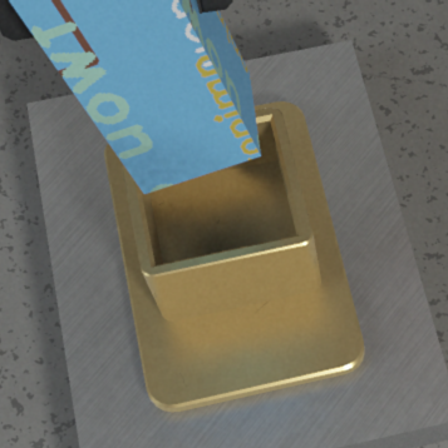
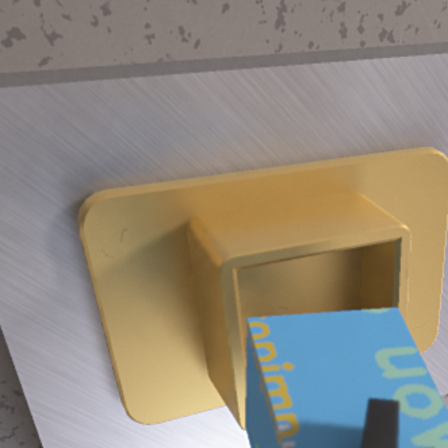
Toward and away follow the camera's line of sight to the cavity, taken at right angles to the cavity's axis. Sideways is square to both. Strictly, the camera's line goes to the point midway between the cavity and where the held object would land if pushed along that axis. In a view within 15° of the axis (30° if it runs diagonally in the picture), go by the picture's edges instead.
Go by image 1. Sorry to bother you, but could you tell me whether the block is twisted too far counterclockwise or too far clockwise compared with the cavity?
Clockwise
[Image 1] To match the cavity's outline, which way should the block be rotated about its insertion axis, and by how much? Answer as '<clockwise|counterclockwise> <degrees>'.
counterclockwise 3
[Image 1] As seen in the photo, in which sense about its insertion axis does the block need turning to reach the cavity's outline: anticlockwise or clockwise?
anticlockwise
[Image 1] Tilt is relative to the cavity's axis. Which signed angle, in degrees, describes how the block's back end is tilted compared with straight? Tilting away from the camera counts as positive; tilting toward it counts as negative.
+11°
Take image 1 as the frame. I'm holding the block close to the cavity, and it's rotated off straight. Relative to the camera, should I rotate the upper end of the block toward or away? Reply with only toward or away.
toward
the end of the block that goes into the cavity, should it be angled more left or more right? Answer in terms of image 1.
left
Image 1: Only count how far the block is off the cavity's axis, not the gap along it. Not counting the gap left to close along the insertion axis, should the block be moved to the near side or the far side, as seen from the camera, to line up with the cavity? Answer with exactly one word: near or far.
near
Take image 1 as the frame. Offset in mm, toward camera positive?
-7.0 mm
